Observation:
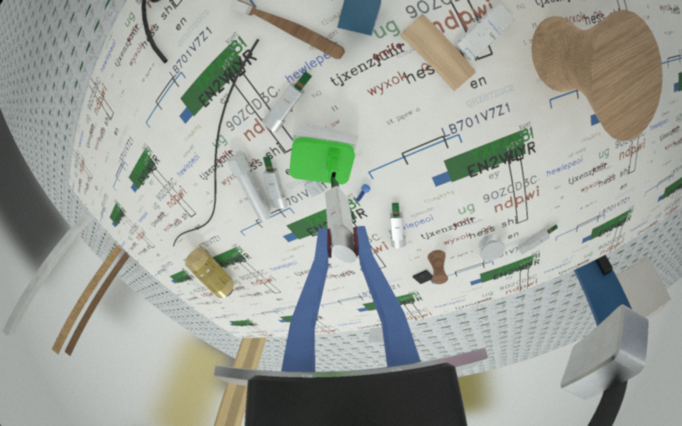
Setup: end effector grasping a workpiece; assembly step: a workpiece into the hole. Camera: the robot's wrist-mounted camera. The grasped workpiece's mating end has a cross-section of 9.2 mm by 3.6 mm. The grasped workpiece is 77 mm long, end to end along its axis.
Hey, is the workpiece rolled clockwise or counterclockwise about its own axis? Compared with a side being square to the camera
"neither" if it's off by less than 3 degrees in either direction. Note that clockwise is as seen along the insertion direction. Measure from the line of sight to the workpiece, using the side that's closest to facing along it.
counterclockwise

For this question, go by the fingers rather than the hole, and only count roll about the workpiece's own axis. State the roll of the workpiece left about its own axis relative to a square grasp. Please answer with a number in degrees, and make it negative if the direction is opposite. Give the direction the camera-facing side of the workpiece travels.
30

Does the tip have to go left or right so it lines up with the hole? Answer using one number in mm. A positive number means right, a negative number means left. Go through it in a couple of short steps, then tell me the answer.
Tip at (334, 180), hole at (333, 176)
Gap along the axis ≈ 11.0 mm
Pushed straight in, it lands at (334, 173)
Its miss has a component of 1.0 px right
Scale that way ≈ 1.14 px/mm
Offset = 1.0 / 1.14 = 0.9 mm
Answer: -0.9

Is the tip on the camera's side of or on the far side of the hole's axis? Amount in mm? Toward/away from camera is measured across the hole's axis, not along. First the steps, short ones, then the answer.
Tip at (334, 180), hole at (333, 176)
Gap along the axis ≈ 11.0 mm
Pushed straight in, it lands at (334, 173)
Its miss has a component of 2.5 px towards the camera
Scale that way ≈ 0.95 px/mm
Offset = 2.5 / 0.95 = 2.6 mm
Answer: 2.6 mm to the camera's side

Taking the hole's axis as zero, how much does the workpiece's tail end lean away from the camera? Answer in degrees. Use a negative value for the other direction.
2

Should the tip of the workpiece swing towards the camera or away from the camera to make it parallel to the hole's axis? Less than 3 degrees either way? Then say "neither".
neither

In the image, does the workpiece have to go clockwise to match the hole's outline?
Yes.

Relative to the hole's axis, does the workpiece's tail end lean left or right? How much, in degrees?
3 degrees right

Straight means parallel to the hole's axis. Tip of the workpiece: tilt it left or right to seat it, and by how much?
Right by 3°
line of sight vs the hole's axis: 33 degrees
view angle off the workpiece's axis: 37 degrees
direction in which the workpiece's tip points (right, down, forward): [-0.11, -0.70, 0.71]
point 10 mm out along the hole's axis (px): (333, 182)
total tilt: 4 degrees
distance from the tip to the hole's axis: 2.8 mm
